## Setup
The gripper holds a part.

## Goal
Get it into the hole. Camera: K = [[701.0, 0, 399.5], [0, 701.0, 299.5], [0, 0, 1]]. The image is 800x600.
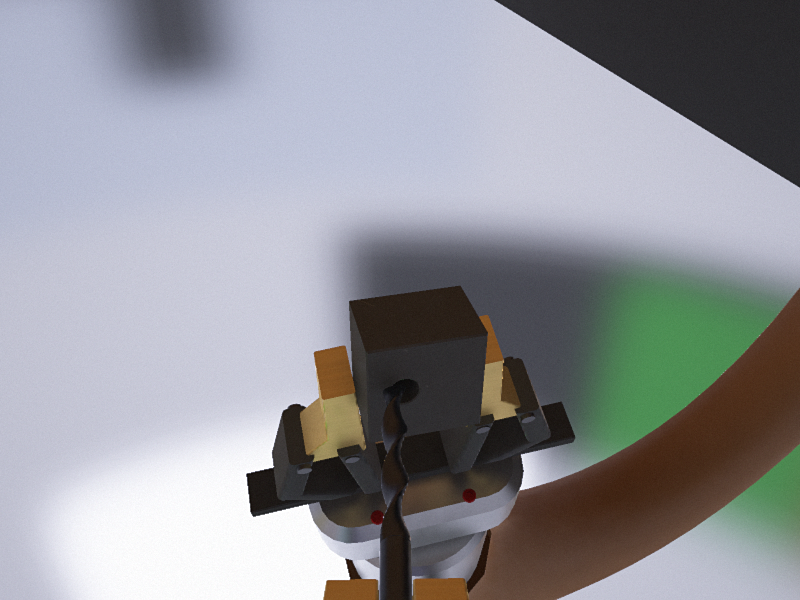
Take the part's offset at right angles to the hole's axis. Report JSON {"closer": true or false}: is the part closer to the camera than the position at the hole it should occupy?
{"closer": true}
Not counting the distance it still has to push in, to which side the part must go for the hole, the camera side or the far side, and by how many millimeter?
To the far side, 3.8 mm.
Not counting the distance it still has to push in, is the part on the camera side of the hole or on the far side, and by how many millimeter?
On the camera side, 3.8 mm.
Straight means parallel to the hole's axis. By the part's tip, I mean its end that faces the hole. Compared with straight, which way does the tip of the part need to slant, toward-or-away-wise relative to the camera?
Toward the camera
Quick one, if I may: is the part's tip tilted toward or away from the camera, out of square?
Away
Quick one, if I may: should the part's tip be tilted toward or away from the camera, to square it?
Toward
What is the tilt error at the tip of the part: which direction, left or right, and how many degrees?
Right, 13°
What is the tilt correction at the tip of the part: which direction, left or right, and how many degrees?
Left, 13°
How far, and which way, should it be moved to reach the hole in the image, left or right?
2.2 mm right
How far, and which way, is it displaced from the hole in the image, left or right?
2.2 mm left
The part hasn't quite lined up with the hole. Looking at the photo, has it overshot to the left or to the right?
It has overshot to the left.
